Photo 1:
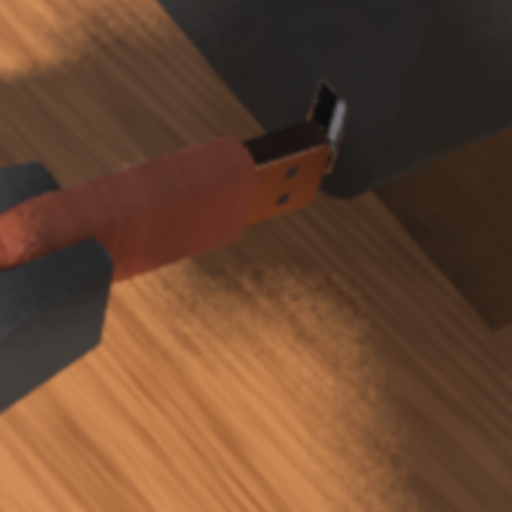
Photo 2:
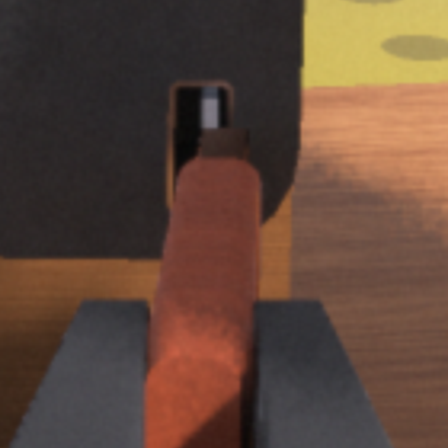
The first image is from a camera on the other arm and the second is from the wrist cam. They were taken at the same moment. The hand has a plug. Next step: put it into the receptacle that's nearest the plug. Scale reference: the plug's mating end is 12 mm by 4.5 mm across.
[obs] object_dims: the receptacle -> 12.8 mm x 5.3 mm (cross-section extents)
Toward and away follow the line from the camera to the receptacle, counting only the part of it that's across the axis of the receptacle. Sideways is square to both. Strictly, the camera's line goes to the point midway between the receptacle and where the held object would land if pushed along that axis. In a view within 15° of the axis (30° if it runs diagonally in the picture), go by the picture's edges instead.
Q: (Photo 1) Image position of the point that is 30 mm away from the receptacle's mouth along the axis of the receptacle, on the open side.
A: x=129, y=210
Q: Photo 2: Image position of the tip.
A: x=225, y=186
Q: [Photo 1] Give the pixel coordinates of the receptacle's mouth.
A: x=325, y=126
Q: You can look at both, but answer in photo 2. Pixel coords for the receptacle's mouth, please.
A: x=200, y=148
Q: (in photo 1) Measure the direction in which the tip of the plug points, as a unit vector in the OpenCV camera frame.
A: [0.89, -0.21, 0.40]
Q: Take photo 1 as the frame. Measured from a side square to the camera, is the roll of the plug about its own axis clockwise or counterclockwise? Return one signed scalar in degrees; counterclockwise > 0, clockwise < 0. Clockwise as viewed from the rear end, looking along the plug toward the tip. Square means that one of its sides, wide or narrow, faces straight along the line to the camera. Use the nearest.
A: 32
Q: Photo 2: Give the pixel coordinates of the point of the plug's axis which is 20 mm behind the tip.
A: x=214, y=280
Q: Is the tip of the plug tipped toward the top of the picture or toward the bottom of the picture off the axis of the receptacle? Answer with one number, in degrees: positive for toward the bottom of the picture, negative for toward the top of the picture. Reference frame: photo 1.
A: 4
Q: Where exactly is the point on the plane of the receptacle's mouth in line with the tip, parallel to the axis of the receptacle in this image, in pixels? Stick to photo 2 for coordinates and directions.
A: x=225, y=174
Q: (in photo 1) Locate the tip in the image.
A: x=314, y=160
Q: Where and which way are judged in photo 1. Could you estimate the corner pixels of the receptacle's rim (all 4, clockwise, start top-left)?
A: x=322, y=79, x=348, y=108, x=327, y=171, x=303, y=143
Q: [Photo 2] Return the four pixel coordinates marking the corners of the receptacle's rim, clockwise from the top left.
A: x=174, y=85, x=229, y=86, x=226, y=209, x=172, y=209
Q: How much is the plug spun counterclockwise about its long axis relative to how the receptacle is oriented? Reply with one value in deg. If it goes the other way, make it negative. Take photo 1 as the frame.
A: 1
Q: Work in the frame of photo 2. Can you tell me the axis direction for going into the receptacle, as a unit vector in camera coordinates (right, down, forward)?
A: [0.00, -0.23, 0.97]
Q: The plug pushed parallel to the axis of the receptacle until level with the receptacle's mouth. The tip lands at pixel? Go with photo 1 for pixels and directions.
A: x=332, y=152
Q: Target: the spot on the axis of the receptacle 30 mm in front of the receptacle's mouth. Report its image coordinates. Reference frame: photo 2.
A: x=200, y=302
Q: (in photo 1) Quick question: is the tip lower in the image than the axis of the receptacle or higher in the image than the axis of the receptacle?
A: Lower
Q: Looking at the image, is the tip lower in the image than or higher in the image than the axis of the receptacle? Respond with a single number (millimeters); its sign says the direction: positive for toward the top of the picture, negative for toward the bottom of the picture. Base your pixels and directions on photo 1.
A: -3.4
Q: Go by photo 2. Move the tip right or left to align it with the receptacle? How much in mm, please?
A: Left, 2.3 mm
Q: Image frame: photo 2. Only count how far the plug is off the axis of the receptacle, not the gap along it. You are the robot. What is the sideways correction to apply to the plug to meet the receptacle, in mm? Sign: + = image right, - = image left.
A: -2.3 mm
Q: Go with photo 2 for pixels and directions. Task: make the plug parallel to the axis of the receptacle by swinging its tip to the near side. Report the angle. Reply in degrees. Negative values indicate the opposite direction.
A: 2
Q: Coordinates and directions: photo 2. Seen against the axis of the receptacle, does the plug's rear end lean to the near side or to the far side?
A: Near side
